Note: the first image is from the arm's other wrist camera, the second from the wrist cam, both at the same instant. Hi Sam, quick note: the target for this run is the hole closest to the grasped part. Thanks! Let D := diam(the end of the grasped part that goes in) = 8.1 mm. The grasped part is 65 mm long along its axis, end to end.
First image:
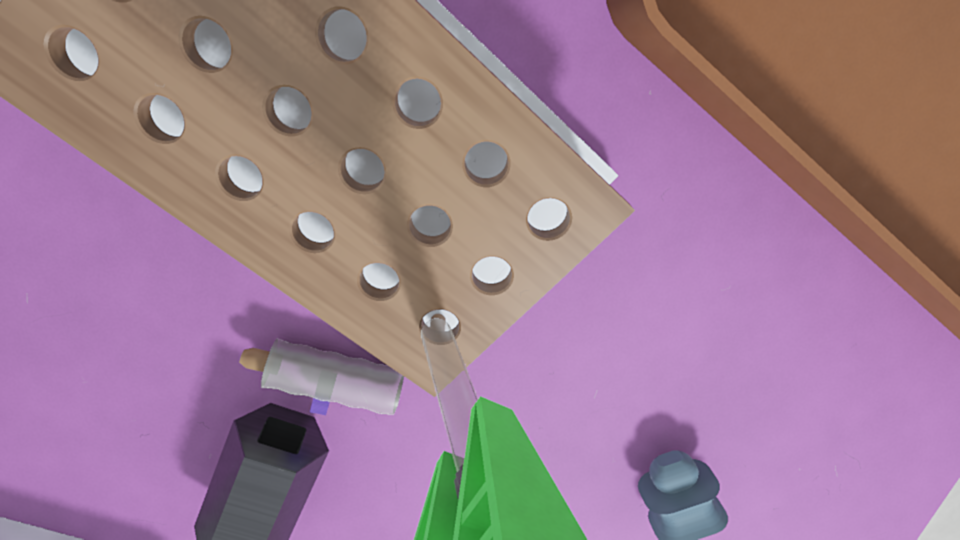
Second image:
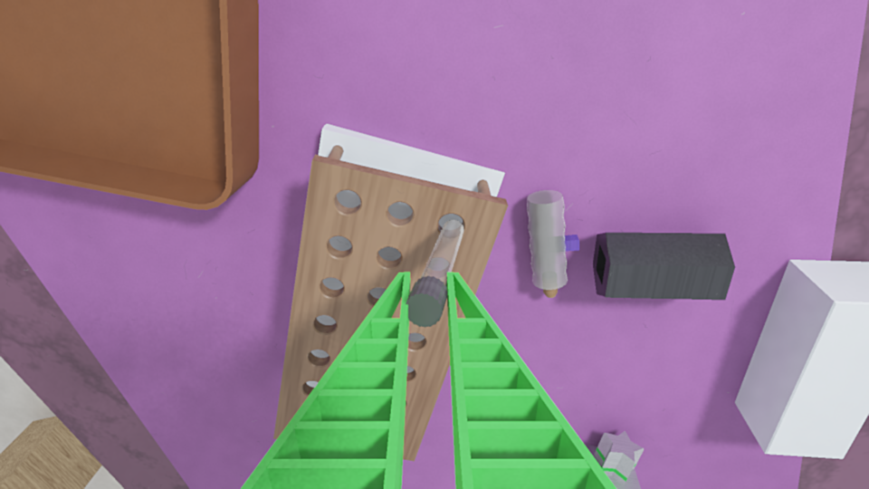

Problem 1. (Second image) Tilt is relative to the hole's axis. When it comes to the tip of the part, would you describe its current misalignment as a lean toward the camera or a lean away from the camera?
Away
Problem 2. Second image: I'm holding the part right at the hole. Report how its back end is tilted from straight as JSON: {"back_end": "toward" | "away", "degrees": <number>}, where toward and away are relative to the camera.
{"back_end": "toward", "degrees": 10}
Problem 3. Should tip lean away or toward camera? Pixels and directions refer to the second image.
toward
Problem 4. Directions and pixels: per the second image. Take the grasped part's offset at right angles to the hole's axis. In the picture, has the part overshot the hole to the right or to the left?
It has overshot to the right.
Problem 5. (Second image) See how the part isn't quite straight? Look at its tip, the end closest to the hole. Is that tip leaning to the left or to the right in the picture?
Right
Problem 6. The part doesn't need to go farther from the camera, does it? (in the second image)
No, it doesn't.
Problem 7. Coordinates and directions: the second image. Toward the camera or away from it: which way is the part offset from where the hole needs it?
Away
